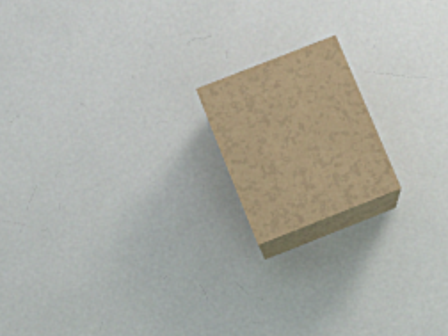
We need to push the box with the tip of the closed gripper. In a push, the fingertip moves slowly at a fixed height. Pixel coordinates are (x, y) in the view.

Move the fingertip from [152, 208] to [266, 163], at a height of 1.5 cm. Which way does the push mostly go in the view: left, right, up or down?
right

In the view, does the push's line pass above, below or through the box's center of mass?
Through it

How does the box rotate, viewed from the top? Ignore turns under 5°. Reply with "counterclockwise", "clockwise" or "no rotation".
no rotation
